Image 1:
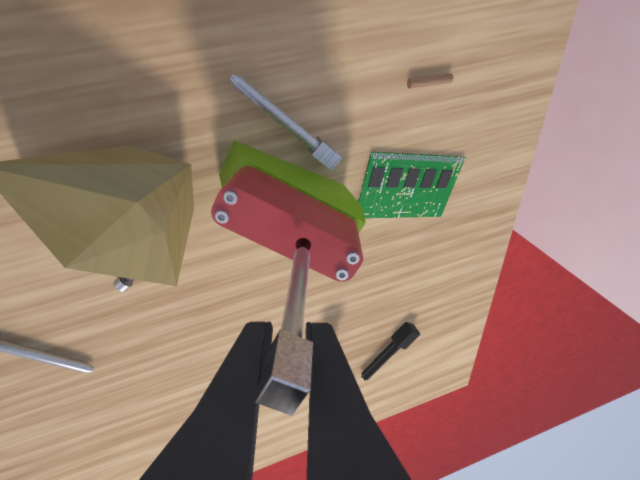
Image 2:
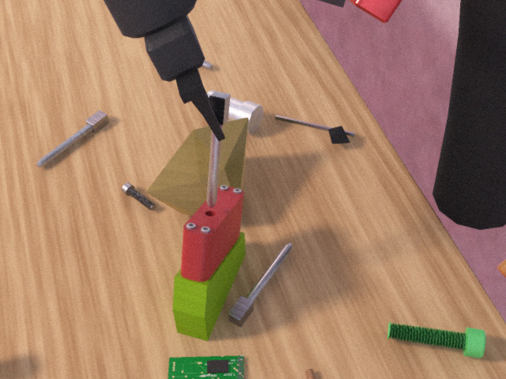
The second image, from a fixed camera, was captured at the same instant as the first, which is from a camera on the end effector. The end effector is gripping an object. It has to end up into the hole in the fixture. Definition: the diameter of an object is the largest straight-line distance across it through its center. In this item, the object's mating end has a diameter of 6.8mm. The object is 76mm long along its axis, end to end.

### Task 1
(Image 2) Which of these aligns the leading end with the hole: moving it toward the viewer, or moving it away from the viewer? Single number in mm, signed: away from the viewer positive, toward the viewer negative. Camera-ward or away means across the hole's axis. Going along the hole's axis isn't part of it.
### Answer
0.1
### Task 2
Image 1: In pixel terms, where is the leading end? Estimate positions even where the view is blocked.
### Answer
(302, 250)
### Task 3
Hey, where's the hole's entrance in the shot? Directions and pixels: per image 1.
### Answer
(303, 245)
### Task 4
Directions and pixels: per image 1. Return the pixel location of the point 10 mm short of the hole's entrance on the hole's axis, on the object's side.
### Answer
(301, 255)
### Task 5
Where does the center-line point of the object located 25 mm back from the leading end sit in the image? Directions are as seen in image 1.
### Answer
(298, 282)
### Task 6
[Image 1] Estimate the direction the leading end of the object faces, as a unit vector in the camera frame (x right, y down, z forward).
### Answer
[0.02, -0.43, 0.90]
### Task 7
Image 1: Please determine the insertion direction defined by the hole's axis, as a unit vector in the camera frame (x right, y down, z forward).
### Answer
[0.02, -0.43, 0.90]
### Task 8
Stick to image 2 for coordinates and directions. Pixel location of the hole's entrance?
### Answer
(210, 213)
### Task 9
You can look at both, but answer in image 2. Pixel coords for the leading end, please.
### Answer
(211, 206)
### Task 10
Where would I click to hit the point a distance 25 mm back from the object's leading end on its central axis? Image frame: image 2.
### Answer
(213, 171)
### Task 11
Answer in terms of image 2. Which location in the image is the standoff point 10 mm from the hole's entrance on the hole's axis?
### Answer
(211, 200)
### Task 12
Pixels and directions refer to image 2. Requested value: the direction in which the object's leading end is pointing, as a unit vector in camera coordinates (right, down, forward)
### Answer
[-0.10, 0.89, 0.45]
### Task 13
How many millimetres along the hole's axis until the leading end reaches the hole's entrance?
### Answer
5.7 mm
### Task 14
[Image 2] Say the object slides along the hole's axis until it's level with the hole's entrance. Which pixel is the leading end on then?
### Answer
(210, 213)
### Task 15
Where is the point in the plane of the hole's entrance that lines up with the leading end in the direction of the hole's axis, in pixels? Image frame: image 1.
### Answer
(303, 245)
